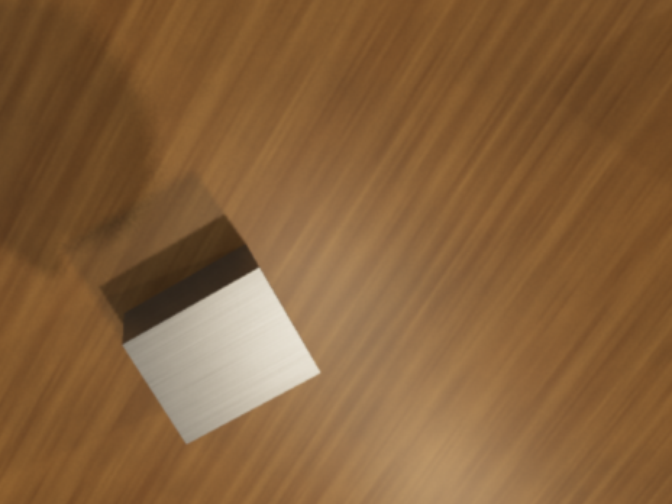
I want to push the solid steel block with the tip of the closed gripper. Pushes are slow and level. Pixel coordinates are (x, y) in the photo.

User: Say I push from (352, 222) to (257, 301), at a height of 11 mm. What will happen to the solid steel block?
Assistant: It slides along with almost no turn.
